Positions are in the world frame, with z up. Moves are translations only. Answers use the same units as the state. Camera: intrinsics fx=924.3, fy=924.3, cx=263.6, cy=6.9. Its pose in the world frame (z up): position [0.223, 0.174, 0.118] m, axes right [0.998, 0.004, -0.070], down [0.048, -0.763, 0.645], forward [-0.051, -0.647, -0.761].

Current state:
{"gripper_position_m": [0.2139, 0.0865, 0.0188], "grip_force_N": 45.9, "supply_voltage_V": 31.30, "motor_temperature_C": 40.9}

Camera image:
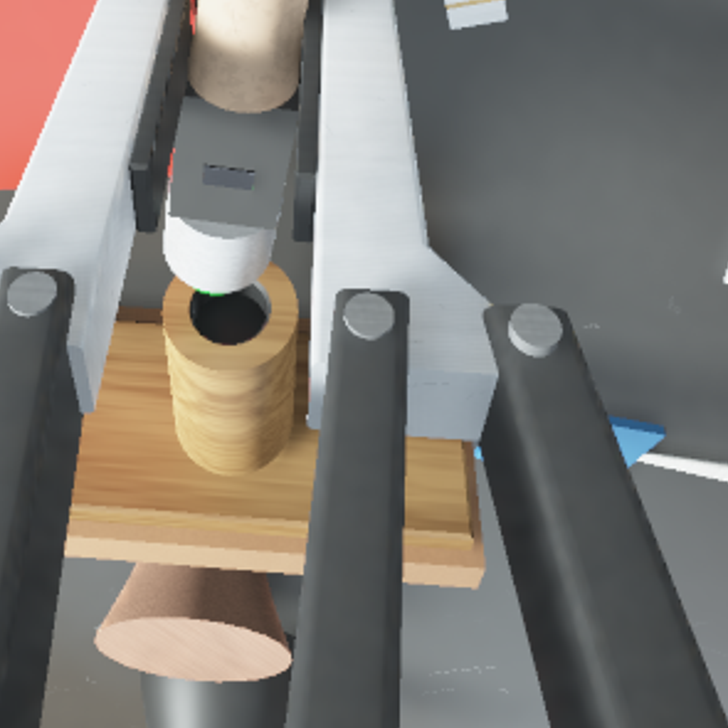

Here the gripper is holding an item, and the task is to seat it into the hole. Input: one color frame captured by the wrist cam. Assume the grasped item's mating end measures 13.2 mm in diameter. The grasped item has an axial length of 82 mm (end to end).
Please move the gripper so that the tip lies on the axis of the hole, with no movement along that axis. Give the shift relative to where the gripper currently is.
[0.0031, 0.0000, 0.0051]
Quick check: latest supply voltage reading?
31.30 V
